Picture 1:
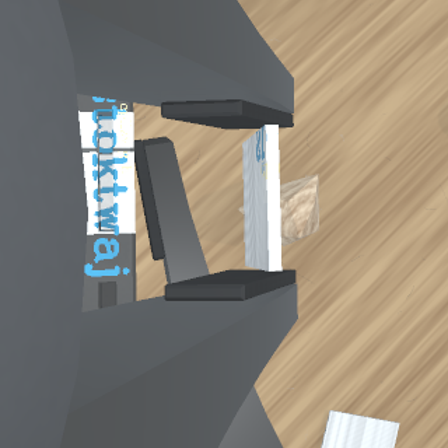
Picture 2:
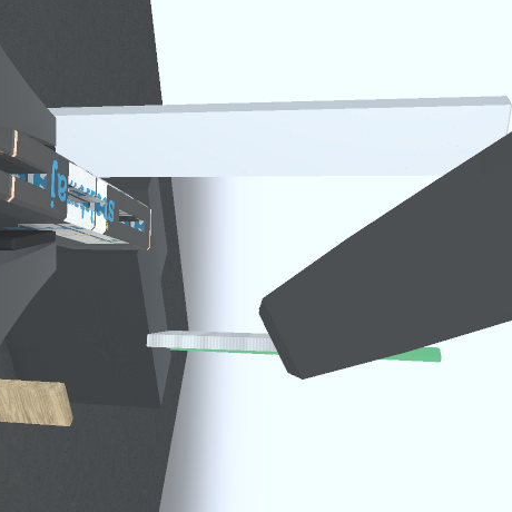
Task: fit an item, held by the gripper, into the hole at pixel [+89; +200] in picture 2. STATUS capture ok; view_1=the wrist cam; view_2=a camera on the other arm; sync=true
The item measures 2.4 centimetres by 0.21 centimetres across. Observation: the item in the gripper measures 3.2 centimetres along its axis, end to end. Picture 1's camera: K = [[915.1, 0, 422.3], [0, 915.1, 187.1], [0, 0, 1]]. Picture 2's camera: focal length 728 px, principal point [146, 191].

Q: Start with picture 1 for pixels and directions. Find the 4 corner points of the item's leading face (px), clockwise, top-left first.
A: [242, 143], [253, 143], [255, 265], [245, 265]
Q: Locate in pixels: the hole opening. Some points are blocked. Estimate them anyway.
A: [105, 171]
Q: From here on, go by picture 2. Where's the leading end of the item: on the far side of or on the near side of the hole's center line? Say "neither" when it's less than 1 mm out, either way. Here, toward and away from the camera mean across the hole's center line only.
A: Near side
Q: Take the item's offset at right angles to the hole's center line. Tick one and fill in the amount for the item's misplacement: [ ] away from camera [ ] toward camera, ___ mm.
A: Toward camera, 9 mm
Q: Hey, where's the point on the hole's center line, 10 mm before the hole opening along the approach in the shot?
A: [136, 200]
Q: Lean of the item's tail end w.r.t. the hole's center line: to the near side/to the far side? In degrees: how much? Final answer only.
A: 2.4° to the far side
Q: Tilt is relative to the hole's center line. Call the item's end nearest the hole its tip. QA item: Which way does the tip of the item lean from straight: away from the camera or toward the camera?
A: The tip leans 2.4° toward the camera.
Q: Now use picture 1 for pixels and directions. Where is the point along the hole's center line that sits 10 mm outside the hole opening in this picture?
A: [104, 169]
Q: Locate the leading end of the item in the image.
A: [249, 204]
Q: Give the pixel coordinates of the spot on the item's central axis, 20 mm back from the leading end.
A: [263, 200]
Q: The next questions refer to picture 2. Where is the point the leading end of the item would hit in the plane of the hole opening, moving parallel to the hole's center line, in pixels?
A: [71, 334]
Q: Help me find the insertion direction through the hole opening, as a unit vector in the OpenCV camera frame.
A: [-0.97, 0.01, 0.24]
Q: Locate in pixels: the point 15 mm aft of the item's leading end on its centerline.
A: [240, 340]
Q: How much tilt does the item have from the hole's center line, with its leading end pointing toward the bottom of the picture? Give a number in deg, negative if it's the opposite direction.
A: -0.1
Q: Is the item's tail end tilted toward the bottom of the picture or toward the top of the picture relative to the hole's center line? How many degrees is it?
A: 0.1° down
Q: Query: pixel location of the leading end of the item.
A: [159, 337]
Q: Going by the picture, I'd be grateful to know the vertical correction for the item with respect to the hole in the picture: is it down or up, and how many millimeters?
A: Up, 26 mm
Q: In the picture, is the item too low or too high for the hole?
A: It's too low in the picture.
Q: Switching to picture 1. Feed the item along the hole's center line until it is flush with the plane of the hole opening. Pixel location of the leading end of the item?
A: [238, 203]
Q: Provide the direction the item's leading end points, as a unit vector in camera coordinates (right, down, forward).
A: [-0.31, 0.05, 0.95]
